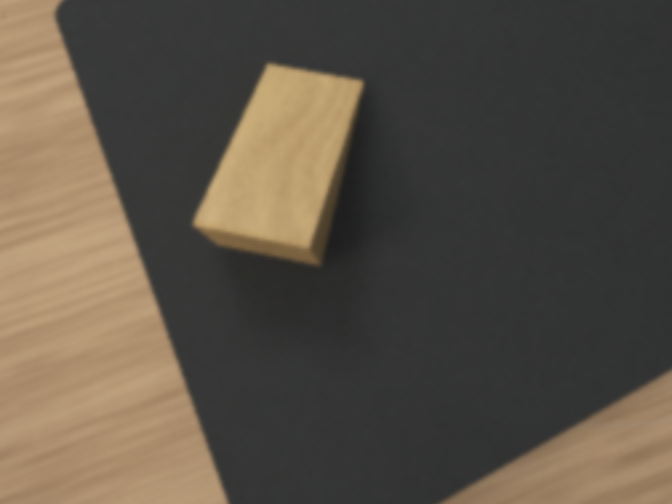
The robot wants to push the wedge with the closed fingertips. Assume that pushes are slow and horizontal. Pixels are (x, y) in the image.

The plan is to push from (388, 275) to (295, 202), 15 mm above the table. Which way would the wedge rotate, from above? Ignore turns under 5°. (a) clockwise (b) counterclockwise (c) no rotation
a
